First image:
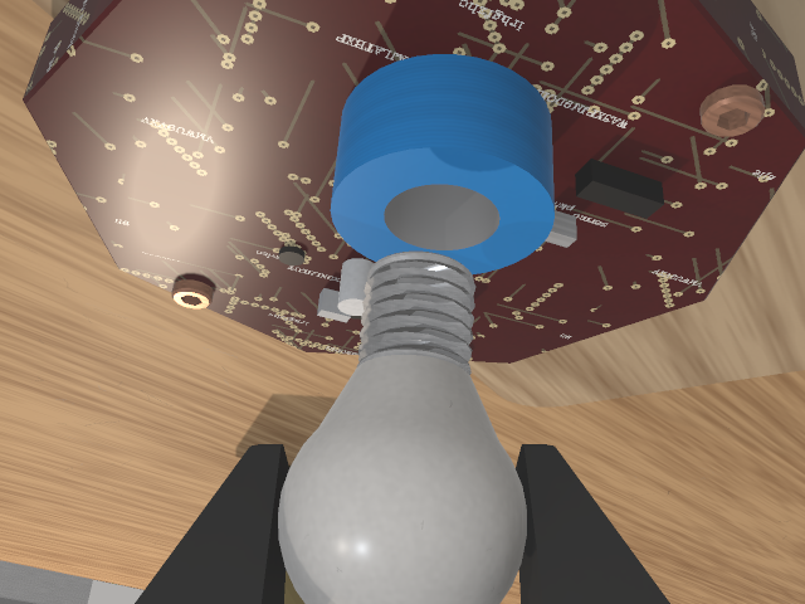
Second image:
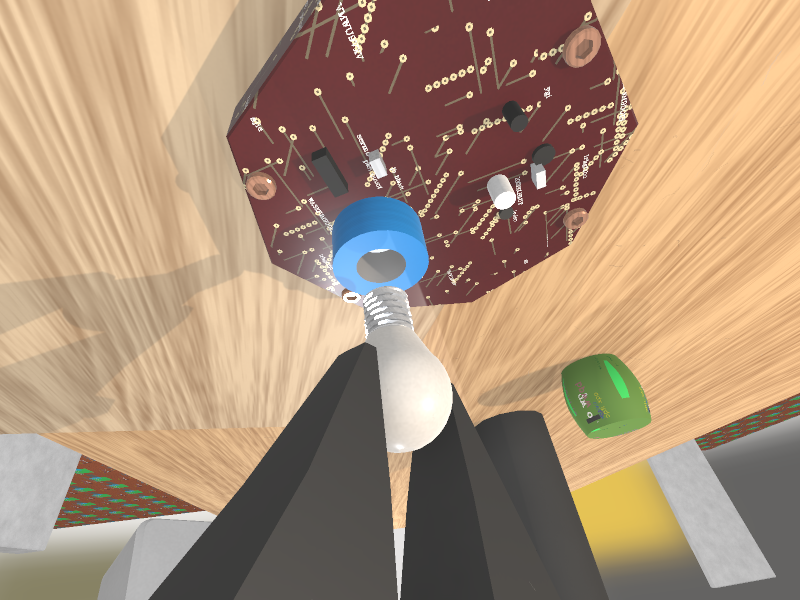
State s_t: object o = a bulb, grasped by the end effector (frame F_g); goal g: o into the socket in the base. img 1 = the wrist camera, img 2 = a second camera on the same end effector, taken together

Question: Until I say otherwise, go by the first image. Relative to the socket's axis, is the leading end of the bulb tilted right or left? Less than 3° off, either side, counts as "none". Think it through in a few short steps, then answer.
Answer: Leading end at [420, 277]
30 mm back along its center line: [399, 561]
If it were straight, that would be at [404, 561]
The difference has a component of 5.2 px left
At about 10.98 px/mm, that's 5.2 / 10.98 = 0.5 mm
Its rear end leans asin(0.5 / 30) = 1° that way, so its leading end points right
=> none

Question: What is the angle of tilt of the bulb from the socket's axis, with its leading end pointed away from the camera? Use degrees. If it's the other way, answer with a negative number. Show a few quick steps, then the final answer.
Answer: If it were straight, the bulb would be seen about 59° from end-on
It's seen about 60° from end-on
Its rear end leans 60 - 59 = 1° farther from the camera, so its leading end points closer to the camera
=> -1

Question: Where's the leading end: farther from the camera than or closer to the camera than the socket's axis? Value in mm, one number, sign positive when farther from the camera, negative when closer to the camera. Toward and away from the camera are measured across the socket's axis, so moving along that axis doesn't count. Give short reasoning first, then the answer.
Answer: The first image: leading end at [420, 277], socket at [441, 219]
The second image: leading end at [385, 299], socket at [381, 266]
Let g be the gap along the axis, d the offset away from the first image's camera, and s the offset to the right in the first image
s ≈ -2.0 mm
In the first image it looks 6.4 mm out along the axis: 0.82 g + 0.57 d + 0.01 s = 6.4
In the second image it looks 8.5 mm out along the axis: 0.74 g - 0.44 d - 0.51 s = 8.5
Solving: g = 9.1 mm, d = -1.8 mm
=> -1.8
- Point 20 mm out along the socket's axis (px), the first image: [434, 378]
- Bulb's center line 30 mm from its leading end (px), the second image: [401, 412]
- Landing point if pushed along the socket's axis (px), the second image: [382, 273]
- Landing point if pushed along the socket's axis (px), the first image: [424, 209]

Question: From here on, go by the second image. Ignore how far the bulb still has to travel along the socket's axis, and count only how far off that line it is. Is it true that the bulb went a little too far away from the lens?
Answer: Yes

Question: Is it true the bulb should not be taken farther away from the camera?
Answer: Yes
